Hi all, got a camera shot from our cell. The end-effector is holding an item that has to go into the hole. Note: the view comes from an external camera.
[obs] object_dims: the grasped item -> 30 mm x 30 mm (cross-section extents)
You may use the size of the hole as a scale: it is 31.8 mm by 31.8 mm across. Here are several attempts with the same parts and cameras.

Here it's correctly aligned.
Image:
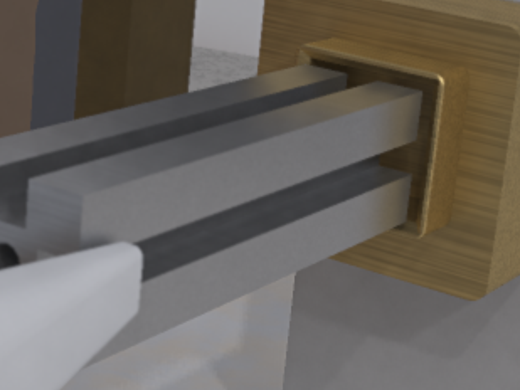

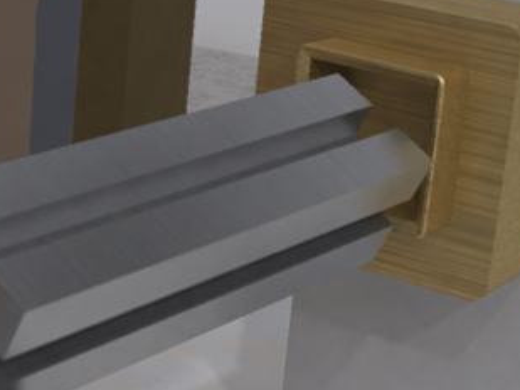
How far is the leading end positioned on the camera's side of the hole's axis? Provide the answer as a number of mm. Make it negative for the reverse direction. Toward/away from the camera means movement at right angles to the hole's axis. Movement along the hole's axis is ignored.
1.2
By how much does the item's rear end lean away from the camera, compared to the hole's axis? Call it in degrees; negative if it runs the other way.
7
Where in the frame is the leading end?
[355, 167]
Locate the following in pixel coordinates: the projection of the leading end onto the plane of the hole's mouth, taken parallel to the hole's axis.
[371, 161]
